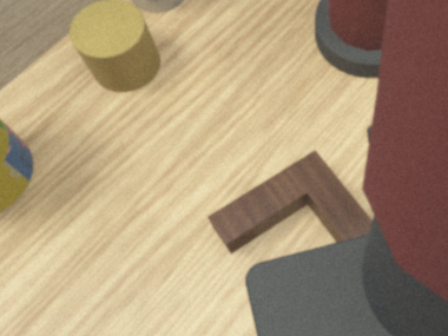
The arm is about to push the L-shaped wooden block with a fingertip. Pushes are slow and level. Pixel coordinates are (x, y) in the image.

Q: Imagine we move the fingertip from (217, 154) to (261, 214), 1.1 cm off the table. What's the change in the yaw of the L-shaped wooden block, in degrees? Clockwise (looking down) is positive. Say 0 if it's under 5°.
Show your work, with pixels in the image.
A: In the image, it goes mostly down.
The center of mass is at (309, 214).
The push's line passes left of the center of mass.
Pushing down, left of the center of mass, turns it counterclockwise.
Answer: -11
